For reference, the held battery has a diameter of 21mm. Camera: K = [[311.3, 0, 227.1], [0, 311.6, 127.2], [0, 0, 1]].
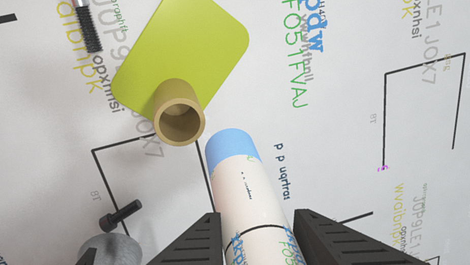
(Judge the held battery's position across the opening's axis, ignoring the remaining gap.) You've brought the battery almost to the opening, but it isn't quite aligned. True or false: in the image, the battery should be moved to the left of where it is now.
True

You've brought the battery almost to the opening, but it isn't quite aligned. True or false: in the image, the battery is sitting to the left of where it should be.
False

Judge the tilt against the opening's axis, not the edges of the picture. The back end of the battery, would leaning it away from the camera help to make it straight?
No

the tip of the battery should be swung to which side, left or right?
left

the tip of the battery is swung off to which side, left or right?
right
